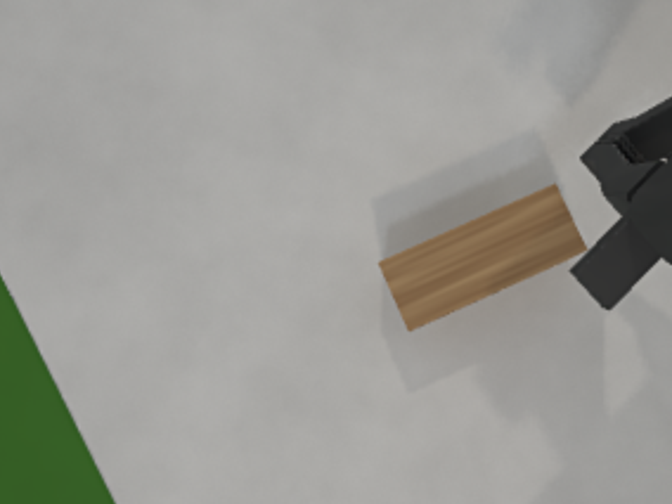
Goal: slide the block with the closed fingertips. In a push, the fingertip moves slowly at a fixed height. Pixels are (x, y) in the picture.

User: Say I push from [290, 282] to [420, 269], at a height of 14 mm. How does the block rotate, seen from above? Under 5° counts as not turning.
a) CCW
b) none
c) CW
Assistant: b
